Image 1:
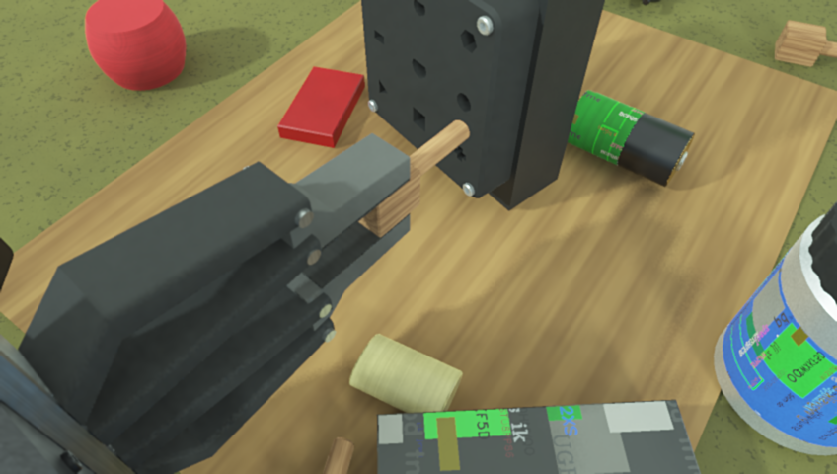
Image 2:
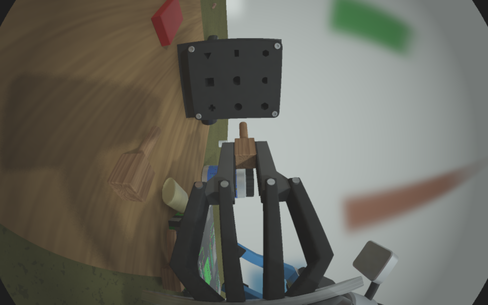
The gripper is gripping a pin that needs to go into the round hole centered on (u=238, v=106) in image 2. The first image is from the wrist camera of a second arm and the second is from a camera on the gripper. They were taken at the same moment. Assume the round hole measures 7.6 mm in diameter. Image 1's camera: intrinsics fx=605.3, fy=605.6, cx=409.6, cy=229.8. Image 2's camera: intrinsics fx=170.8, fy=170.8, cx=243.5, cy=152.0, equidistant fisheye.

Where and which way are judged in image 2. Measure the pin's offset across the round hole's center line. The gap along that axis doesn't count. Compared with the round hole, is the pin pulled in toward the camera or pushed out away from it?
Pushed out

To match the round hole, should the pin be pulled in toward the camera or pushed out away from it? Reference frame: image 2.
Pulled in

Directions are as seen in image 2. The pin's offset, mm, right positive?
4.2 mm

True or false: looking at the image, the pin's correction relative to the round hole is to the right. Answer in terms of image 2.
False

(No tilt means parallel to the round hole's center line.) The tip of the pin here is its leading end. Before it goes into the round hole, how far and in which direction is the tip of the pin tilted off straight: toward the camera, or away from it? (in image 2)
10° toward the camera

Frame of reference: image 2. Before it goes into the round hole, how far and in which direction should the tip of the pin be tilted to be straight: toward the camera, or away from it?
10° away from the camera
